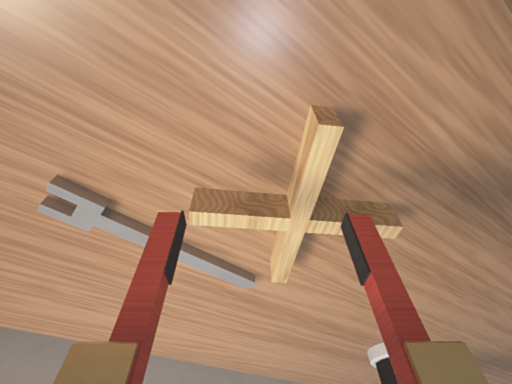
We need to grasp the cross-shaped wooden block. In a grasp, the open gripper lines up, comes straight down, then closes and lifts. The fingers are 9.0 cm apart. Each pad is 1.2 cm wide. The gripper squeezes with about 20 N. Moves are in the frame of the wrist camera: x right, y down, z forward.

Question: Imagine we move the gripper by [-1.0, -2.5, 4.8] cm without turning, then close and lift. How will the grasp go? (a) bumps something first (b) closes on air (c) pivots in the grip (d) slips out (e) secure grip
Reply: a

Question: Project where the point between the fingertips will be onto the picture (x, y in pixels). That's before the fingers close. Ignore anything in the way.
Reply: [249, 178]

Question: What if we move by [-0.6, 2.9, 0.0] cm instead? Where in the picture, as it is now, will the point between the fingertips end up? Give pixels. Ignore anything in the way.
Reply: [254, 268]

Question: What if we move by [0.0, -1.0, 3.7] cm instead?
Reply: [263, 199]
